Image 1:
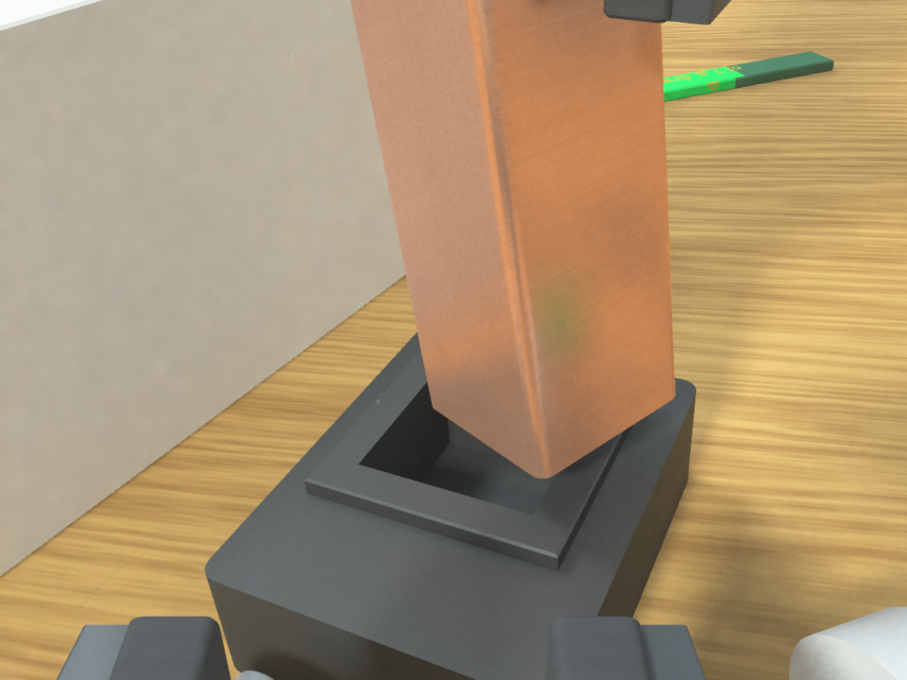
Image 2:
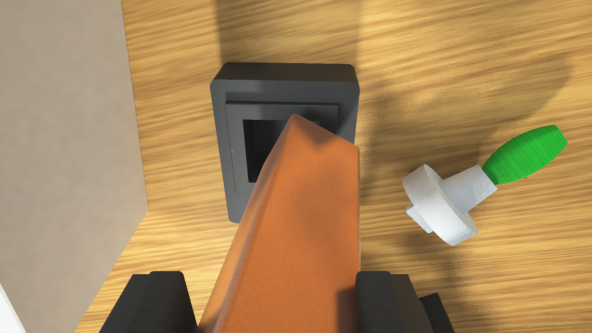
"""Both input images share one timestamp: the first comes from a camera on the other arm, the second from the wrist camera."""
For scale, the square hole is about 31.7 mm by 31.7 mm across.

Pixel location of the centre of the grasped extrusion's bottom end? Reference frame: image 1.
[550, 399]
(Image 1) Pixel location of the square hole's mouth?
[482, 430]
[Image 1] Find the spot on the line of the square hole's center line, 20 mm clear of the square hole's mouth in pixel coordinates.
[476, 334]
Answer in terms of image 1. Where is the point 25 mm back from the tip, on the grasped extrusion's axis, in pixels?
[534, 266]
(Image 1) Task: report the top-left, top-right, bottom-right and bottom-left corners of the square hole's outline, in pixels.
[442, 363], [599, 398], [532, 514], [358, 464]
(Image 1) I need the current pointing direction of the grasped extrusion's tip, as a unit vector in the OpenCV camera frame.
[0.15, 0.85, 0.51]
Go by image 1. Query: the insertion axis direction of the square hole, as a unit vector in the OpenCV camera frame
[0.07, 0.83, 0.55]
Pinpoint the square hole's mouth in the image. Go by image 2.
[282, 153]
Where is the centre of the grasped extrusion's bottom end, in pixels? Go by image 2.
[309, 158]
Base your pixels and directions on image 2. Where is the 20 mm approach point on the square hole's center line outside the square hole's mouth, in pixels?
[278, 181]
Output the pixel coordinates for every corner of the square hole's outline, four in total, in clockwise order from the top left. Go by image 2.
[242, 119], [321, 121], [318, 184], [248, 182]
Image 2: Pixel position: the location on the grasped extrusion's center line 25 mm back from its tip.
[301, 197]
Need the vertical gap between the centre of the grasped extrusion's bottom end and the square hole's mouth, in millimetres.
8 mm
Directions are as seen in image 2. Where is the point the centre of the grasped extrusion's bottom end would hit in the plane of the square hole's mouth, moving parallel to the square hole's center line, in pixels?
[309, 148]
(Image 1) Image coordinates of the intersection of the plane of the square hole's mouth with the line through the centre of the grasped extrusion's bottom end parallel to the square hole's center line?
[551, 436]
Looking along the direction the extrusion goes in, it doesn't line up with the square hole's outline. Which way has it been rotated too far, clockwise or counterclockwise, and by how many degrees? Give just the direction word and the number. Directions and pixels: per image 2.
clockwise 27
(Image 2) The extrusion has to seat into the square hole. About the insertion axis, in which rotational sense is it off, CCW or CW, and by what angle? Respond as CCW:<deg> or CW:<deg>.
CW:27
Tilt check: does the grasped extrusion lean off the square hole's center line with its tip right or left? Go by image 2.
right
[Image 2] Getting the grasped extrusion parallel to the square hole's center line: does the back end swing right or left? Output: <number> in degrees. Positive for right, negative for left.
+5
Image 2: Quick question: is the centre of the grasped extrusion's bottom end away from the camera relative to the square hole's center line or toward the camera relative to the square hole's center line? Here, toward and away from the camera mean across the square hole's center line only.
toward
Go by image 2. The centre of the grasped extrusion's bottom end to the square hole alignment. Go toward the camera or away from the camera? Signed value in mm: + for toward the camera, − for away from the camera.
-4
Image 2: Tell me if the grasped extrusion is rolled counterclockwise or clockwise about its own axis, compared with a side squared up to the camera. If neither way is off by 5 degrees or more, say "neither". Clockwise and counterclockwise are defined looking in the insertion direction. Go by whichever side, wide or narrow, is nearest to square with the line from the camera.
clockwise
